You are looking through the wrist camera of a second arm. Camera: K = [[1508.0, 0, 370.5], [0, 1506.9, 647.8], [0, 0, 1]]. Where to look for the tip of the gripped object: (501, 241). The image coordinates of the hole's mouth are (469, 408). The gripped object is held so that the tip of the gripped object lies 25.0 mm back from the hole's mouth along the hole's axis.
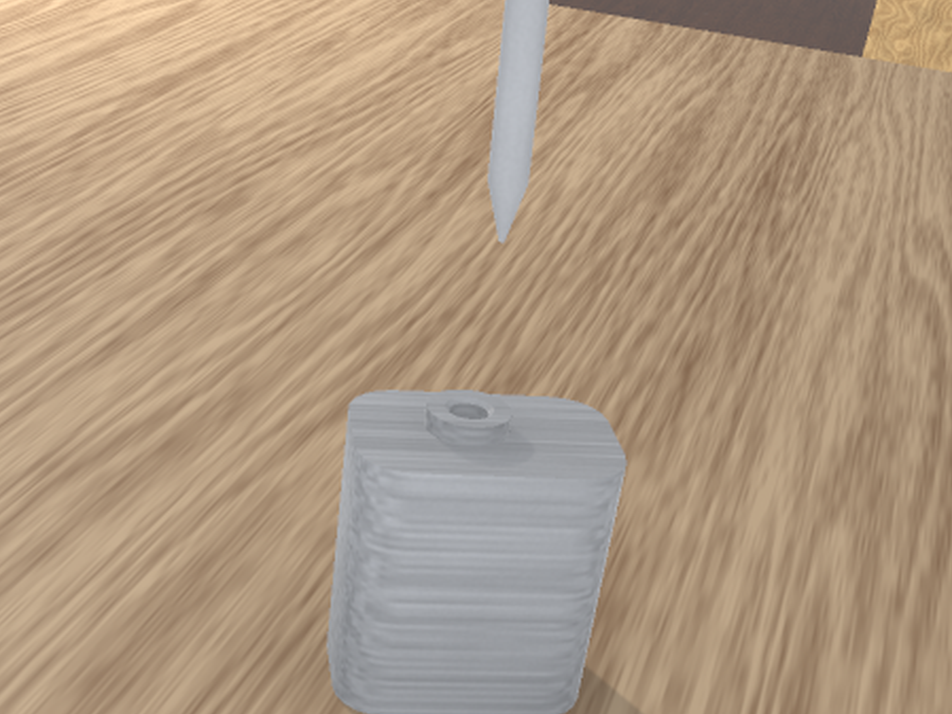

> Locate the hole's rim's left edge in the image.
(449, 405)
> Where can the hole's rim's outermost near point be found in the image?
(467, 416)
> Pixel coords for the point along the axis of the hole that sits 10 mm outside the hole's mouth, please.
(478, 345)
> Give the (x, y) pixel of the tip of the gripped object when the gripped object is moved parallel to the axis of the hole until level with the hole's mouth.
(478, 402)
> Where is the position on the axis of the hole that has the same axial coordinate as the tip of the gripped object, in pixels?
(492, 246)
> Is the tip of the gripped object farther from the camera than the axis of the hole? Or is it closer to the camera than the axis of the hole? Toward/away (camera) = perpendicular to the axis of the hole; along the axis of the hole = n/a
Farther
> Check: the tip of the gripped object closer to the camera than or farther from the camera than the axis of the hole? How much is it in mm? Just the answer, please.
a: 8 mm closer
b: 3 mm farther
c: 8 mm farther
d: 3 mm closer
b
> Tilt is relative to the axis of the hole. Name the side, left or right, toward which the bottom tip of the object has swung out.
right
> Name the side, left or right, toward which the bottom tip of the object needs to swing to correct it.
left
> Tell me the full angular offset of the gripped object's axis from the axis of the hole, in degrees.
2
